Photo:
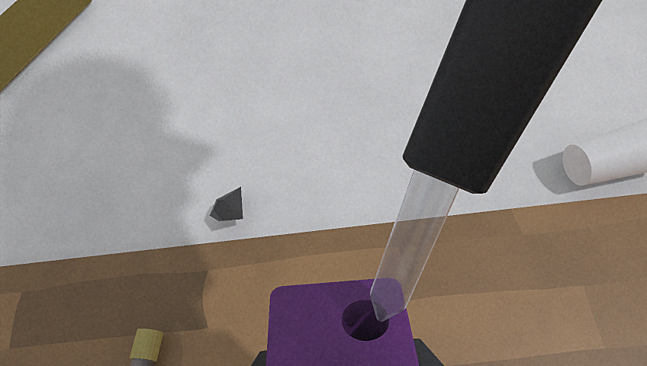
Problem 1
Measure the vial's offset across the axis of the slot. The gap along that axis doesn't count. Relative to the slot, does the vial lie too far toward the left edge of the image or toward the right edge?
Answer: It lies too far toward the right edge.
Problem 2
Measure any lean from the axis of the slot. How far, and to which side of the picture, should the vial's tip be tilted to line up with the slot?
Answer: 13° to the right
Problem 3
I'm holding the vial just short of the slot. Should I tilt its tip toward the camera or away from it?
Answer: Away from the camera.
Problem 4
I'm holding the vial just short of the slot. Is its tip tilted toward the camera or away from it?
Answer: Toward the camera.
